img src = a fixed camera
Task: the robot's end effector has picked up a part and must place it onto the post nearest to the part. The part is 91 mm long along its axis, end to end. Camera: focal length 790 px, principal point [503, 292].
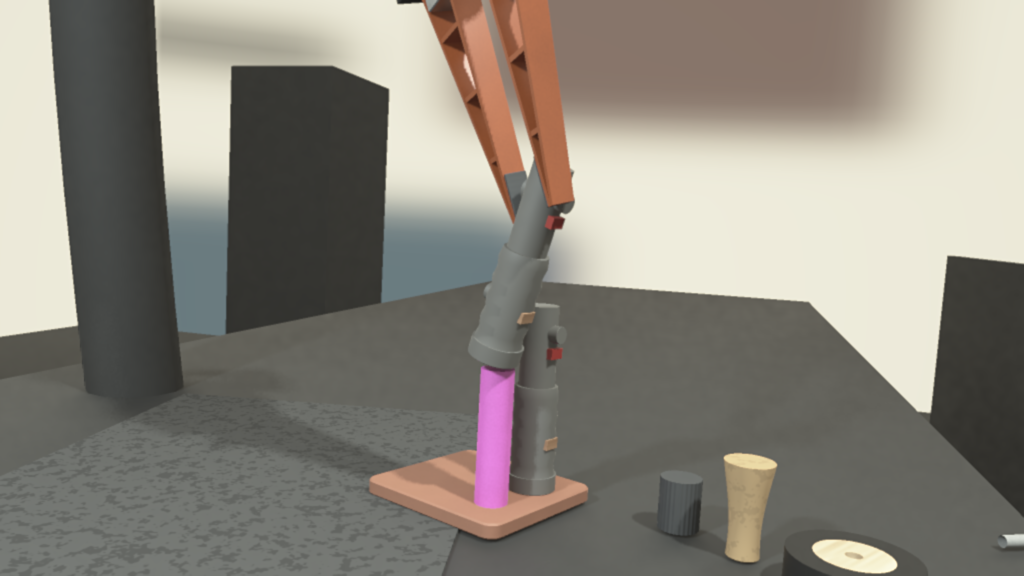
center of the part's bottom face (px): [493, 356]
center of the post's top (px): [498, 368]
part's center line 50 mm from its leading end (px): [525, 254]
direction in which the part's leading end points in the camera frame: [-0.29, 0.91, 0.29]
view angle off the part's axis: 69°
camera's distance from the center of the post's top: 36.4 cm
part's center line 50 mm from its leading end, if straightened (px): [499, 246]
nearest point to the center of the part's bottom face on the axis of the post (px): [498, 356]
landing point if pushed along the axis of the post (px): [492, 369]
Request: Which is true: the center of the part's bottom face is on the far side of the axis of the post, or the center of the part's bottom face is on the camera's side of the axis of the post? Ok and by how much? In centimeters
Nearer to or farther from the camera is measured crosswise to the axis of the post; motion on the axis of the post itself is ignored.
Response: Can't tell exactly from this view: somewhere between 1.0 cm to the camera's side and 0.0 cm. A closer look or another angle would help.
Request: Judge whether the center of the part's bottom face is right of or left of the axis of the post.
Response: left
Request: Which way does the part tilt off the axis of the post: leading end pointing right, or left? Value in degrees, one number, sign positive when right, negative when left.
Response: -14
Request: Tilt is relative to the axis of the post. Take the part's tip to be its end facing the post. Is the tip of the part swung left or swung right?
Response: It's swung left.
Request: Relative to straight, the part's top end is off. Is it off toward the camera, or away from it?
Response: toward
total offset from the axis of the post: 0.3 cm
